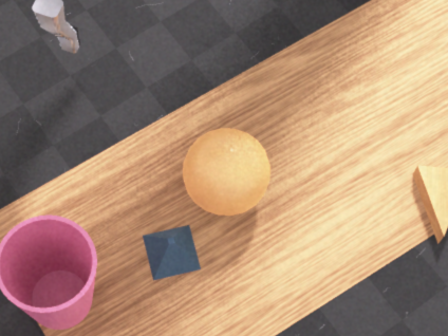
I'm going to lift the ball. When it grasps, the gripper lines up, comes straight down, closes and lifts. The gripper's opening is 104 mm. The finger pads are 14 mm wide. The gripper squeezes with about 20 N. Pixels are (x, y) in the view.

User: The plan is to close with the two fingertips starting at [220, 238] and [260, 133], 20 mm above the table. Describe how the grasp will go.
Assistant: It's held firmly, and lifts cleanly.
